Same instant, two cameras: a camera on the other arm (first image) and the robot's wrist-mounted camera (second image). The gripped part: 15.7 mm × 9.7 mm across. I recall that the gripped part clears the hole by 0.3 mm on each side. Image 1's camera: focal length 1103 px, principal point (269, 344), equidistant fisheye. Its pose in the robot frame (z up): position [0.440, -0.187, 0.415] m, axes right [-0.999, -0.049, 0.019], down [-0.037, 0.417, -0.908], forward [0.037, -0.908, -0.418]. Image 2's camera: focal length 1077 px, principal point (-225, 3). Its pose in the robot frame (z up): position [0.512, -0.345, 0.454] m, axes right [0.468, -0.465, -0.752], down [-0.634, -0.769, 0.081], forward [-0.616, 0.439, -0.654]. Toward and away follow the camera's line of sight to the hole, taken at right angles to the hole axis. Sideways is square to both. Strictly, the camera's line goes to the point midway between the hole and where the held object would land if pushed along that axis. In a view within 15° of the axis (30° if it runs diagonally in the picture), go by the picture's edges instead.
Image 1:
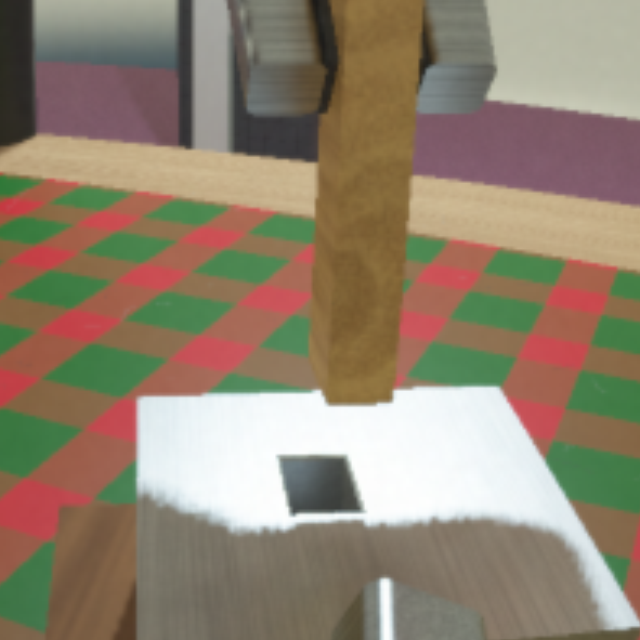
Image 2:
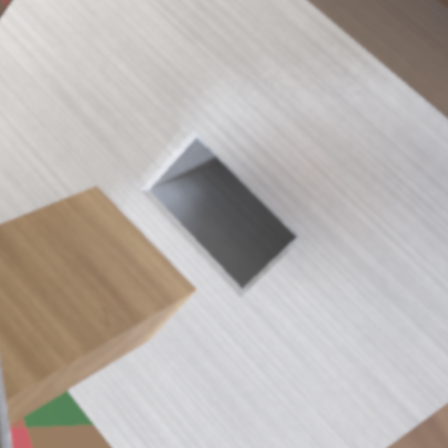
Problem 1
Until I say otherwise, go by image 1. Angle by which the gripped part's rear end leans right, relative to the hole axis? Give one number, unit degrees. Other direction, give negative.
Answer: 1

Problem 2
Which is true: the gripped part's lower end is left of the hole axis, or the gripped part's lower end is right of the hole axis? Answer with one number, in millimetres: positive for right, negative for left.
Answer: 3.6

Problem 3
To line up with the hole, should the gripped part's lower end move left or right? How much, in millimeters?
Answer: Left, 3.6 mm

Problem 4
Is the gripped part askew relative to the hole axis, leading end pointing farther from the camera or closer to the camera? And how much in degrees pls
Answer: Closer, 1 degree

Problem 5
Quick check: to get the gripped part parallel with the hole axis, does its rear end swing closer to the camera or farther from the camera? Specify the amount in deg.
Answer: Closer, 1 degree
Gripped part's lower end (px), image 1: (349, 383)
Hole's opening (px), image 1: (319, 482)
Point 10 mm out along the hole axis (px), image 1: (322, 425)
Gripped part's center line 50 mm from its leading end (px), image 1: (369, 40)
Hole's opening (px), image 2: (216, 213)
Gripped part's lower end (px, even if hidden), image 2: (125, 261)
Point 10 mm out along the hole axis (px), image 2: (176, 230)
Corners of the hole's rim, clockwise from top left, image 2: (193, 137), (294, 238), (239, 290), (146, 190)
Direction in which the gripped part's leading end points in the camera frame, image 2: [0.75, -0.11, 0.66]
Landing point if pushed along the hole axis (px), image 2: (197, 229)
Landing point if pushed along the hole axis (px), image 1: (343, 482)
